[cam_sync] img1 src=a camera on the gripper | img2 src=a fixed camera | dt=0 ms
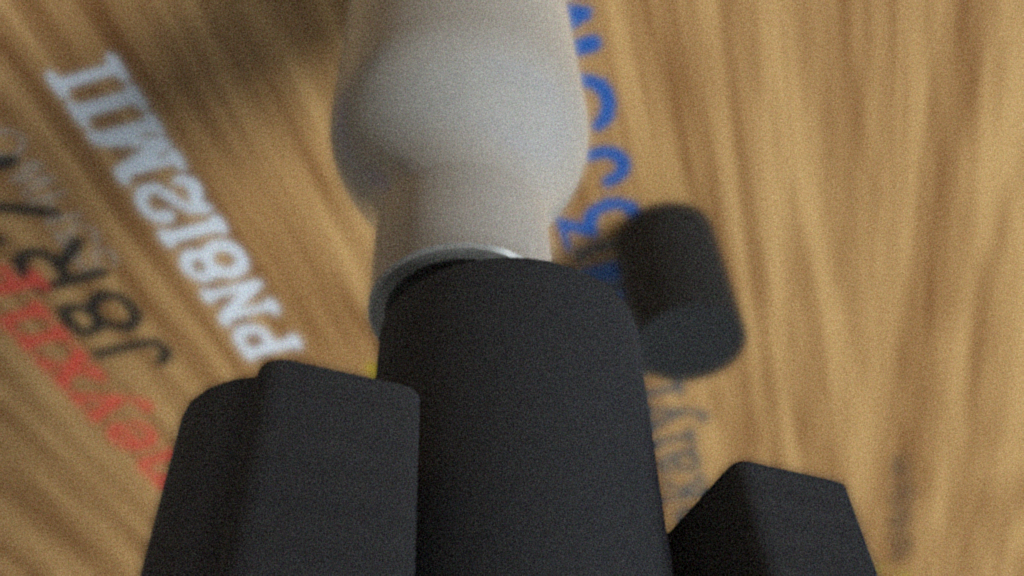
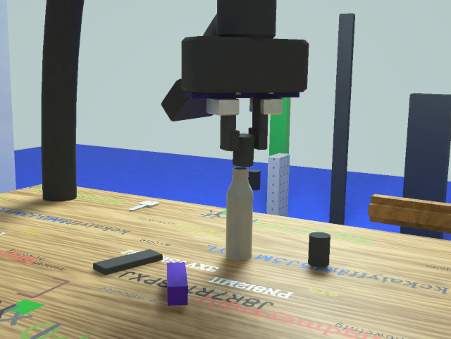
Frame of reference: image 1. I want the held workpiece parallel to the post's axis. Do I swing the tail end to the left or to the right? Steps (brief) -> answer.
Leading end at [508, 345]
10 mm back along its center line: [511, 453]
If it were straight, that would be at [515, 447]
The difference has a component of 3.9 px to the left
At about 14.02 px/mm, that's 3.9 / 14.02 = 0.3 mm
Its tail end leans asin(0.3 / 10) = 2° that way, so its leading end points to the right
So: right

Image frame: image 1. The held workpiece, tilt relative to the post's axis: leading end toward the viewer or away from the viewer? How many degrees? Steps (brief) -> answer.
If it were straight, the held workpiece would be seen about 47° from end-on
It's seen about 51° from end-on
Its tail end leans 51 - 47 = 4° away from the viewer, so its leading end points toward the viewer
So: 4° toward

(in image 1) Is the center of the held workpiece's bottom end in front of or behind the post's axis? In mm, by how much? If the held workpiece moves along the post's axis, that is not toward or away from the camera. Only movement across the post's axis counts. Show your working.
Image 1: leading end at [508, 345], post at [463, 317]
Image 2: leading end at [242, 164], post at [240, 168]
Let g be the gap along the axis, d the offset away from image 1's camera, and s the offset to the right in image 1
s ≈ 3.6 mm
In image 1 it looks 2.2 mm out along the axis: 0.71 g + 0.71 d - 0.02 s = 2.2
In image 2 it looks 3.9 mm out along the axis: 0.98 g - 0.12 d + 0.13 s = 3.9
Solving: g = 3.5 mm, d = -0.3 mm
So: 0.3 mm in front
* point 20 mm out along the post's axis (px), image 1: [466, 531]
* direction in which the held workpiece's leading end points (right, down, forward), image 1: [-0.02, -0.74, 0.68]
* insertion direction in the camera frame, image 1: [-0.05, -0.69, 0.73]
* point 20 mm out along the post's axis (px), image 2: [240, 148]
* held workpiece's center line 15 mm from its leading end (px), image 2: [243, 149]
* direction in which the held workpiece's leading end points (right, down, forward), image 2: [-0.05, 0.97, 0.24]
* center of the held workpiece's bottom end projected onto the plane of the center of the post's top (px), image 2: [242, 167]
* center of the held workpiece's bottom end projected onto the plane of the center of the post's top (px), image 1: [506, 314]
